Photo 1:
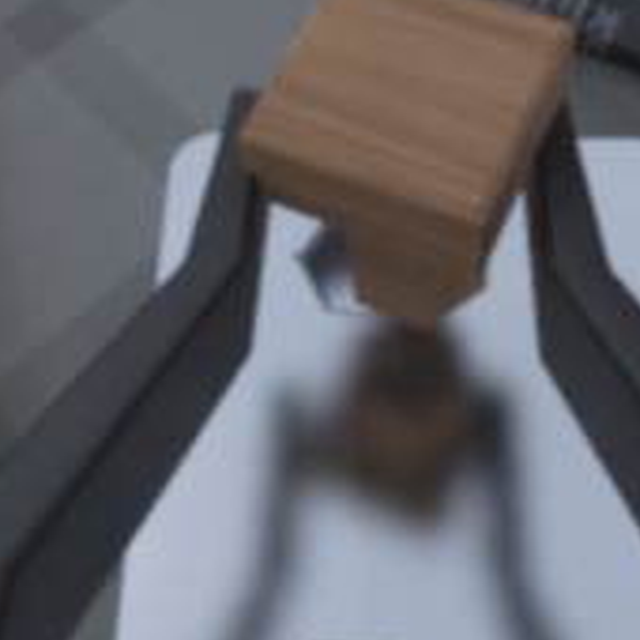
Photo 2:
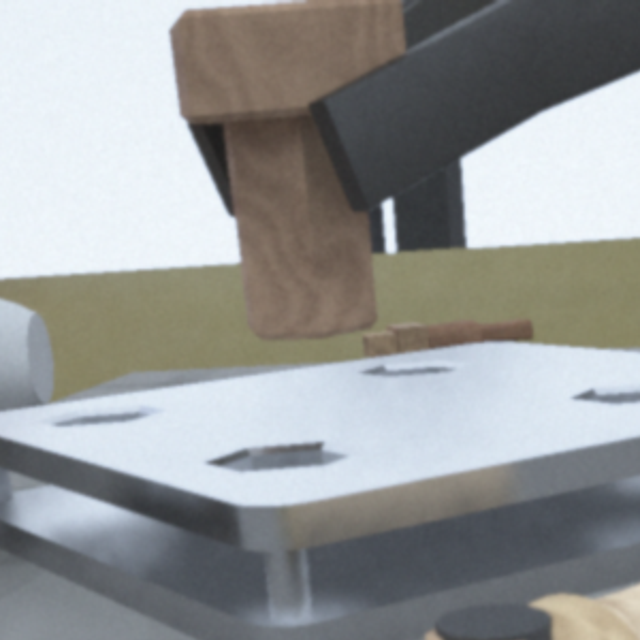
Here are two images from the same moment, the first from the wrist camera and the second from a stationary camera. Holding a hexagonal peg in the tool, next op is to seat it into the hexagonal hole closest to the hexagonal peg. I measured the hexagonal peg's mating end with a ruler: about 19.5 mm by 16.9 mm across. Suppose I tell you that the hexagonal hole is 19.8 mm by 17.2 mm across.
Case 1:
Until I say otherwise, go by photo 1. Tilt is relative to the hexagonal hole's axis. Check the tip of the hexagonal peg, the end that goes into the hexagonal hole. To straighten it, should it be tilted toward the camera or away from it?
Away from it
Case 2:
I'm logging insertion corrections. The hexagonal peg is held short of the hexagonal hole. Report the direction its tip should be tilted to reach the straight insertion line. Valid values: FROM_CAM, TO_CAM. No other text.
FROM_CAM
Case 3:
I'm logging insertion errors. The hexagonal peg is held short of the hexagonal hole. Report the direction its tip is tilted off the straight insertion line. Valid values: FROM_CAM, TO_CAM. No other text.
TO_CAM
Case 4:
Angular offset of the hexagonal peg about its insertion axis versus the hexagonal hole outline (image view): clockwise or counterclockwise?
clockwise
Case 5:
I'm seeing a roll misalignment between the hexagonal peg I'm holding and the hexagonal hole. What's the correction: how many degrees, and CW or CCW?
23° CCW
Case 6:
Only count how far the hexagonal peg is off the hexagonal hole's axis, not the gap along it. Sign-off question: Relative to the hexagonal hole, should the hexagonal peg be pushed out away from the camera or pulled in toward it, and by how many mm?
Out away from the camera, 9.9 mm
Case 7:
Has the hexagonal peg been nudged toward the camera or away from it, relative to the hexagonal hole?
Toward it
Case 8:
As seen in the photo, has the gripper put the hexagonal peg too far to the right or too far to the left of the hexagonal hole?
It has put it too far to the right.
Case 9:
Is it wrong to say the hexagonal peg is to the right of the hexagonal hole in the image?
No
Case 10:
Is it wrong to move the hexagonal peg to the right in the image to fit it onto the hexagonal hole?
Yes
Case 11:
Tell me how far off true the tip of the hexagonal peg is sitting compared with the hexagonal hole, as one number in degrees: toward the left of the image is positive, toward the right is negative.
-2°
